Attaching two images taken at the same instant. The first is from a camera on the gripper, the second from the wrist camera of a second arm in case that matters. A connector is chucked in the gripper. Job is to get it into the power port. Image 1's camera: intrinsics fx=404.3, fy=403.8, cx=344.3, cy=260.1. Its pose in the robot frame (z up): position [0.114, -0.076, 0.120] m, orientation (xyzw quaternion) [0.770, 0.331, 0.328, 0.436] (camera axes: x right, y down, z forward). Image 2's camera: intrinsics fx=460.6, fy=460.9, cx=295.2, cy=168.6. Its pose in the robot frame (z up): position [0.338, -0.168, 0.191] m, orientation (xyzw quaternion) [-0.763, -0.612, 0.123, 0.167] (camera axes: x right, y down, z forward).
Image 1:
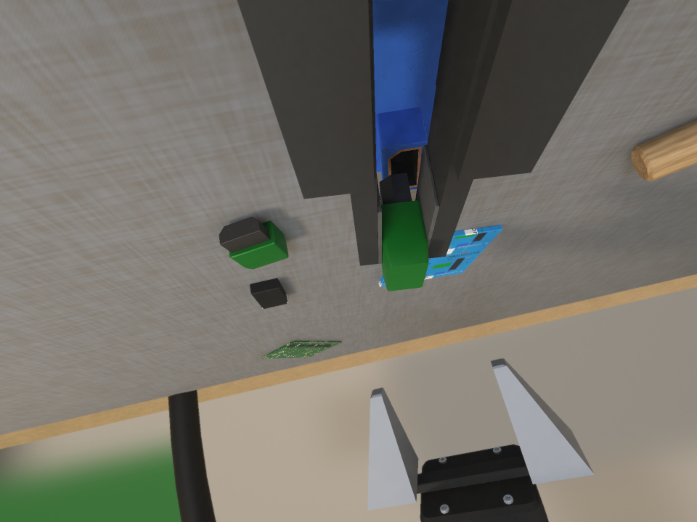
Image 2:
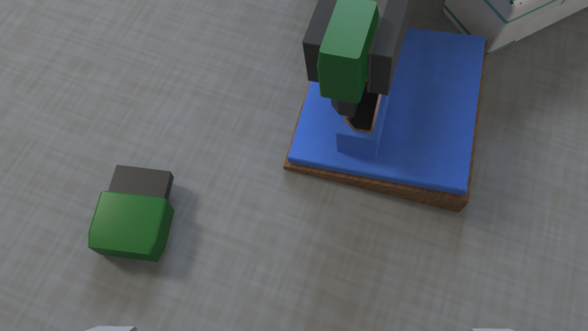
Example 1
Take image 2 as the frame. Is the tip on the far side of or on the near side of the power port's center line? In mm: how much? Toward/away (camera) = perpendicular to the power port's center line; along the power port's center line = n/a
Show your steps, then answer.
Image 2: tip at (349, 90), power port at (363, 104)
Image 1: tip at (392, 191), power port at (404, 170)
Let g be the gap along the axis, d the offset away from image 2's camera, and s the offset to the right in image 2
s ≈ -5.9 mm
In image 2 it looks 5.3 mm out along the axis: 0.55 g + 0.83 d + 0.02 s = 5.3
In image 1 it looks 7.2 mm out along the axis: 0.82 g - 0.57 d - 0.06 s = 7.2
Solving: g = 8.8 mm, d = 0.7 mm
Final answer: far side, 0.7 mm
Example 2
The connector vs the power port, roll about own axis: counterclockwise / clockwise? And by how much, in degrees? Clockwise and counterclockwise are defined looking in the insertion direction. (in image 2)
clockwise, 3°
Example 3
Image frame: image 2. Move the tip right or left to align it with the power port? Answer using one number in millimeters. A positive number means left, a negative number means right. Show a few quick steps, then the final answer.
Tip at (349, 90), power port at (363, 104)
Gap along the axis ≈ 8.8 mm
Pushed straight in, it lands at (349, 103)
Its miss has a component of 14.4 px left
Scale that way ≈ 2.44 px/mm
Offset = 14.4 / 2.44 = 5.9 mm
Final answer: -5.9
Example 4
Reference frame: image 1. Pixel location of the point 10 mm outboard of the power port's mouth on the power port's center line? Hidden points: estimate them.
(407, 191)
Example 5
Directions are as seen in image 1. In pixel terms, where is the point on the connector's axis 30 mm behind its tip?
(403, 262)
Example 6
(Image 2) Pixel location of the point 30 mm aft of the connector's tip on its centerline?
(348, 39)
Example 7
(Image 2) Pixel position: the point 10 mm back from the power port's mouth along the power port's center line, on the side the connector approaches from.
(364, 90)
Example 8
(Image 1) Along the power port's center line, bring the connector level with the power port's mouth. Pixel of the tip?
(389, 173)
